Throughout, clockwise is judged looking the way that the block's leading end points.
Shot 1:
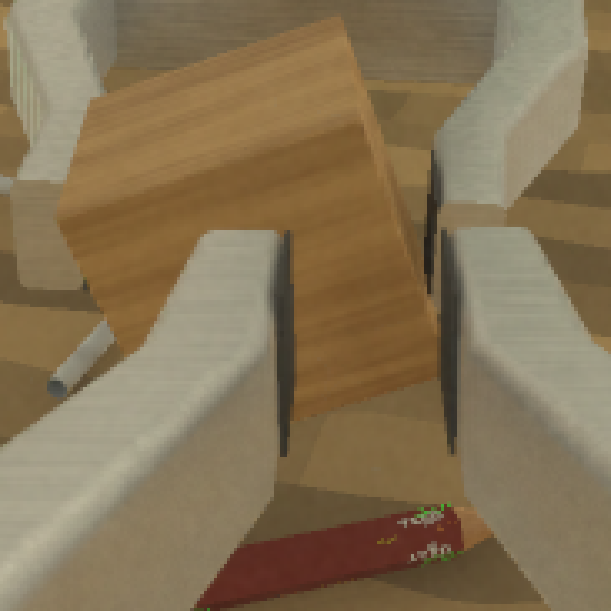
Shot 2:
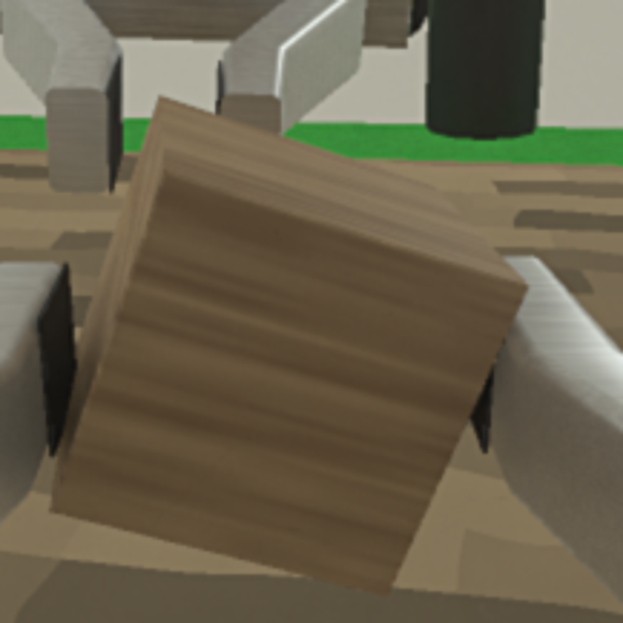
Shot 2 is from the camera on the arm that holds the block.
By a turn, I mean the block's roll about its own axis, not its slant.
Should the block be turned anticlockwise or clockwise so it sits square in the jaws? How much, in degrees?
21 degrees anticlockwise
